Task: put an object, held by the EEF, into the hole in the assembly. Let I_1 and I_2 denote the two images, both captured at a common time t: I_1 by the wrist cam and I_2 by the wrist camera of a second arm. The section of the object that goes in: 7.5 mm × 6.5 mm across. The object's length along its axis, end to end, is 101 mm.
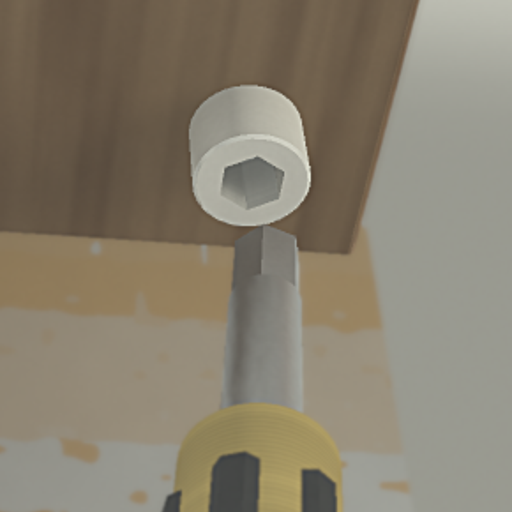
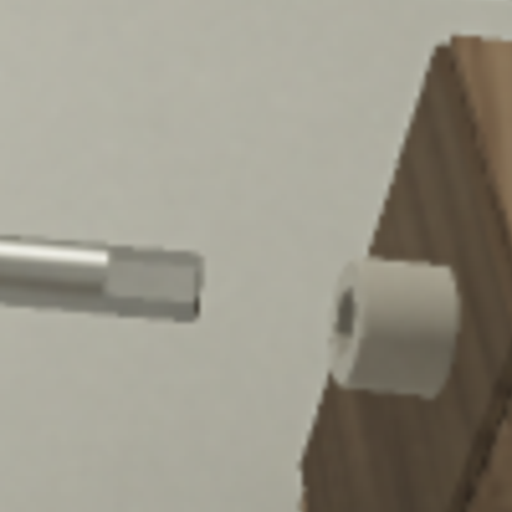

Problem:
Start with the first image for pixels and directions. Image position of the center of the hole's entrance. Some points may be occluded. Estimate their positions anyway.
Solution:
(252, 183)
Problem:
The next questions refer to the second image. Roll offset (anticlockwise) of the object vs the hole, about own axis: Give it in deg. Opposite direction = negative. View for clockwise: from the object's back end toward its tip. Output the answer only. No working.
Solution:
15
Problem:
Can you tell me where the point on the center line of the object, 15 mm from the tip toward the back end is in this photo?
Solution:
(60, 275)
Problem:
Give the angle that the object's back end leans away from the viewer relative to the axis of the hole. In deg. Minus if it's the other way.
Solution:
11
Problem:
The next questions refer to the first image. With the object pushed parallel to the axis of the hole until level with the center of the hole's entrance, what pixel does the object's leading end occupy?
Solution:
(255, 162)
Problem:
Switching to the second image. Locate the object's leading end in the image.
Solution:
(200, 288)
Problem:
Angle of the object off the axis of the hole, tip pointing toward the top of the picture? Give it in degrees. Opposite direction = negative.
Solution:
1
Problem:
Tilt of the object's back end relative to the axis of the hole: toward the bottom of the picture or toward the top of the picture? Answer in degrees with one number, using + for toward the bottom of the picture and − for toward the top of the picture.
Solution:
1
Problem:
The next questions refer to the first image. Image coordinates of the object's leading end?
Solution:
(267, 251)
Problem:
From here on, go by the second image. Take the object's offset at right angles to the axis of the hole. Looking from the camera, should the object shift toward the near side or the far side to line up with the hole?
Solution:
Near side
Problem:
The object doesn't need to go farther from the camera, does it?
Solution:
No, it doesn't.
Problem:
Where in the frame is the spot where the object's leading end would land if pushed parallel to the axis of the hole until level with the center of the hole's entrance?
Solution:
(341, 303)
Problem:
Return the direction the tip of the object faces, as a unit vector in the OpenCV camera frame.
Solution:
[0.99, 0.09, -0.08]
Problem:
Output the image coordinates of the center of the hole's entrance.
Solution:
(345, 321)
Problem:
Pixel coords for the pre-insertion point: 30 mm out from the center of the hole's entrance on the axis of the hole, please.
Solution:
(66, 292)
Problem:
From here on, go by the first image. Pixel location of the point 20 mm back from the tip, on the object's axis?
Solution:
(262, 366)
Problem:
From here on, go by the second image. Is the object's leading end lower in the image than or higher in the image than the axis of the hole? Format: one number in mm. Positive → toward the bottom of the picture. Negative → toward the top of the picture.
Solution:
-1.9
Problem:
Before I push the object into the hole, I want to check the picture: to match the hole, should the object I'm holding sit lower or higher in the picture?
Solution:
lower
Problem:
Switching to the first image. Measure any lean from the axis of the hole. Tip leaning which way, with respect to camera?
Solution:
Away from the camera.
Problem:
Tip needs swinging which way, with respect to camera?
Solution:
Toward the camera.
